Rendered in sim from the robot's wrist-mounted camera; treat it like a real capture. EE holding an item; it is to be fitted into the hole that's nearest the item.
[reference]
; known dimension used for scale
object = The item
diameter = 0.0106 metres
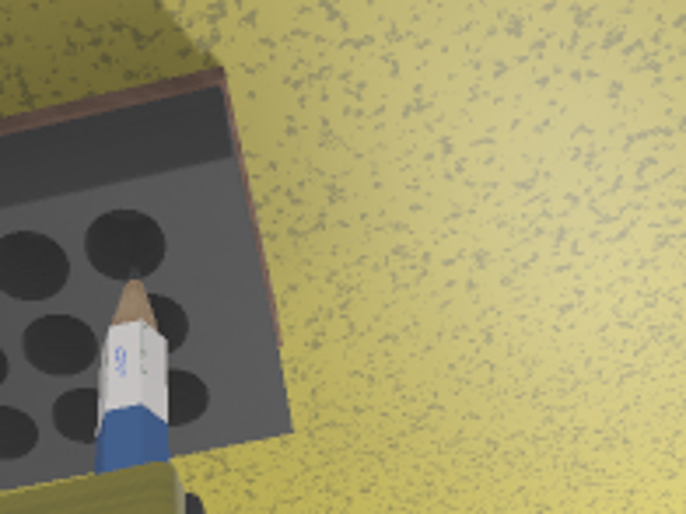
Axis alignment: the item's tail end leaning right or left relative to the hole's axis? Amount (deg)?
0 degrees
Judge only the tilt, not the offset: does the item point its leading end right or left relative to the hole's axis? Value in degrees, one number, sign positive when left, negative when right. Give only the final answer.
0
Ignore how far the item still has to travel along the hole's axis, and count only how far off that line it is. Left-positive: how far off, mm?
-1.9 mm
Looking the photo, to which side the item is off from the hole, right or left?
Right
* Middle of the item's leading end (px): [134, 269]
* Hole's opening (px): [125, 245]
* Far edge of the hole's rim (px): [124, 280]
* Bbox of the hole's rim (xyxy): [84, 209, 165, 280]
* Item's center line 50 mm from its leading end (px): [131, 454]
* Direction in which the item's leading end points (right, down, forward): [-0.06, -0.63, 0.78]
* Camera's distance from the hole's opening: 18.8 cm
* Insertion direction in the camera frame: [-0.06, -0.62, 0.78]
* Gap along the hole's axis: 9.0 mm
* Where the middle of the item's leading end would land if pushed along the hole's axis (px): [135, 244]
